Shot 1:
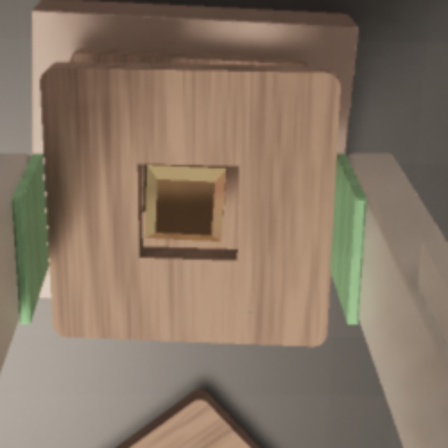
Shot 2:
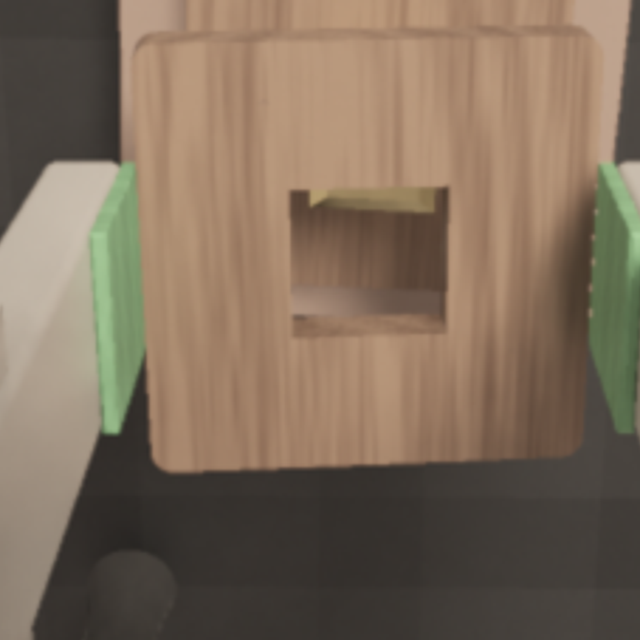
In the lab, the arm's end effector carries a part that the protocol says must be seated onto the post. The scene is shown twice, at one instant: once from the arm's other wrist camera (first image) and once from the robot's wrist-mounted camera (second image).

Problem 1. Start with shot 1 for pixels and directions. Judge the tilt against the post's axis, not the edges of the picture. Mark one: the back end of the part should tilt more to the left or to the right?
right
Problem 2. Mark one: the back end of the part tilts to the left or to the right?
left
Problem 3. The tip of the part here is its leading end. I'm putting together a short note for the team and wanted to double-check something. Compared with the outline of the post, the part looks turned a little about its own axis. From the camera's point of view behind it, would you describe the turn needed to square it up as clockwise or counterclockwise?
Clockwise
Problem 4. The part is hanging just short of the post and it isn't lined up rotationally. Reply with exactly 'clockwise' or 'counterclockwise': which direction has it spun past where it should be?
counterclockwise
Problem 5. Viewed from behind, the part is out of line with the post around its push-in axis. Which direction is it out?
Counterclockwise
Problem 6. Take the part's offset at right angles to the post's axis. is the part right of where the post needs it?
yes
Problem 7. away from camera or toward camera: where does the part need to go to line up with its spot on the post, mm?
away from camera, 6 mm
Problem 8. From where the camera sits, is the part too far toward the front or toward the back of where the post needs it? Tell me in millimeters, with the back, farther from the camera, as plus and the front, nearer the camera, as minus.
-6 mm
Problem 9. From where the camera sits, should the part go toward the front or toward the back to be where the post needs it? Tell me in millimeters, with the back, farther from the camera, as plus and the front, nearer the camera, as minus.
+6 mm
